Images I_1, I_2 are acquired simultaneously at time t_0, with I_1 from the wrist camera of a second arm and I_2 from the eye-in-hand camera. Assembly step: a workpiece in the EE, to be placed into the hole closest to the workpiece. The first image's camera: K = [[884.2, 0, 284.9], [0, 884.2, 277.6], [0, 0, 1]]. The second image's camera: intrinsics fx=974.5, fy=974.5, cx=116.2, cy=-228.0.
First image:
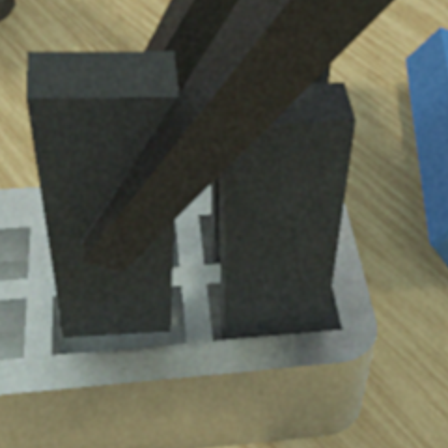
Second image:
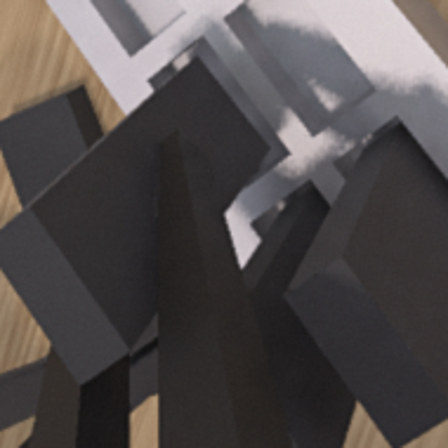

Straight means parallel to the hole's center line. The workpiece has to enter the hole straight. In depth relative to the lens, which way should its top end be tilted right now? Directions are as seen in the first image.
Away from the lens
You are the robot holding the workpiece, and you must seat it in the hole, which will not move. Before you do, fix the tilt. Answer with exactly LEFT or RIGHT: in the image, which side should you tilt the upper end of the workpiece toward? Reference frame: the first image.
LEFT
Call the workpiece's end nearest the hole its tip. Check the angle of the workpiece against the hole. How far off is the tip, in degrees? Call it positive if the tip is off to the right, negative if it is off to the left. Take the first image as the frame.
-3°
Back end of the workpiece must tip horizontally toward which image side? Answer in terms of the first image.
Left
